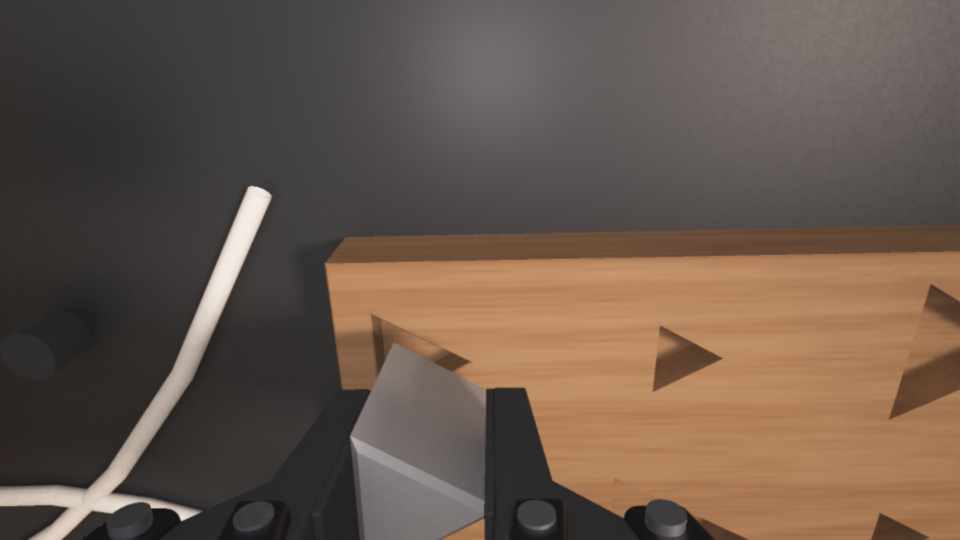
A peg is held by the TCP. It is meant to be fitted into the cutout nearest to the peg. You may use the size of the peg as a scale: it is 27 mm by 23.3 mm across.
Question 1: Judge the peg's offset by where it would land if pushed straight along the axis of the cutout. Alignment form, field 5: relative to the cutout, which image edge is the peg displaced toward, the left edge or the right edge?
Right edge

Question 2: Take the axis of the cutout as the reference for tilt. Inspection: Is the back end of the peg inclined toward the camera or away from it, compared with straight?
The back end is inclined 6° toward the camera.

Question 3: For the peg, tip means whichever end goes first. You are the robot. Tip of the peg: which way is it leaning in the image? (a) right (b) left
a

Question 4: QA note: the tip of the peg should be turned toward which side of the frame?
Left
